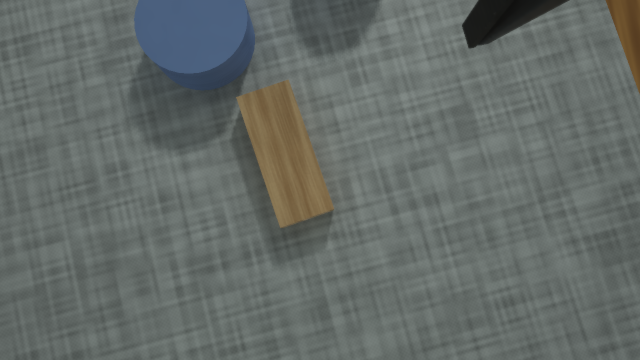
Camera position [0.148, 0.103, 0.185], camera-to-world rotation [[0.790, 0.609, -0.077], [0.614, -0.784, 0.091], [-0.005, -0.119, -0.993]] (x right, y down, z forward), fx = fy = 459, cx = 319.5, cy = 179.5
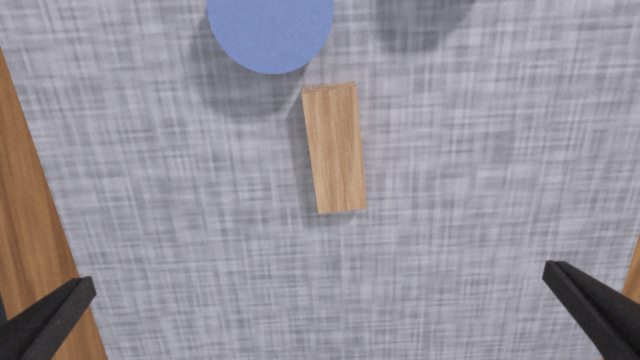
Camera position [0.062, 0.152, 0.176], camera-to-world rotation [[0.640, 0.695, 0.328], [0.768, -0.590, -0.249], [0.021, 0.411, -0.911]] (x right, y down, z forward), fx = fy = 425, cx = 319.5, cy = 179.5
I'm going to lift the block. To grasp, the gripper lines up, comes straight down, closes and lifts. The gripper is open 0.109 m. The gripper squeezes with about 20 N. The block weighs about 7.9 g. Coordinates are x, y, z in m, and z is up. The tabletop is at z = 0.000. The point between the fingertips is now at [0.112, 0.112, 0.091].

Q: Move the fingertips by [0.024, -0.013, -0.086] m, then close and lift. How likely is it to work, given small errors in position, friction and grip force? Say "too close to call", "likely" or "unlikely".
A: too close to call

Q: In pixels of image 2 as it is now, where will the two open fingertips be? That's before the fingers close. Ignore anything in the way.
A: [208, 210] and [447, 202]

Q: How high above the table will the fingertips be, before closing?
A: 0.005 m
